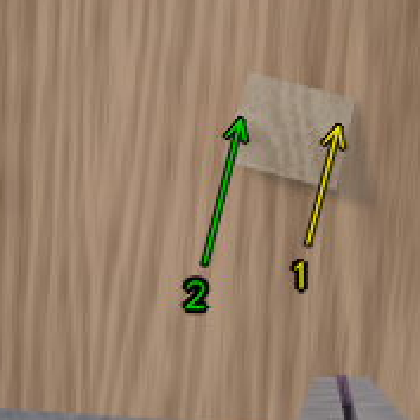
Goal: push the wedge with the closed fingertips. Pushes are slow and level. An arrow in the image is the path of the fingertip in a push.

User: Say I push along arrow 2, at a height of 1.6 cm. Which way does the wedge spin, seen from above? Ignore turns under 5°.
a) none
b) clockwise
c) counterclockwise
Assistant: b

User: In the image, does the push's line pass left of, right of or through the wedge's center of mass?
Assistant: Left of it

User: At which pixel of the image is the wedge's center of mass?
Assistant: [288, 140]

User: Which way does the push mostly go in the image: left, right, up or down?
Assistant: up

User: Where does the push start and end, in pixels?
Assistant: From [204, 263] to [240, 120]
